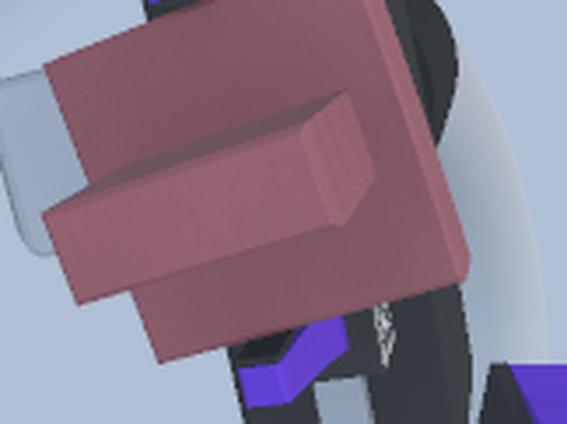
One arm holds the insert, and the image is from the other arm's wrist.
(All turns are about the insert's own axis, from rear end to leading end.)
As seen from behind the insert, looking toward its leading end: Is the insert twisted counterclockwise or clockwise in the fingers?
clockwise
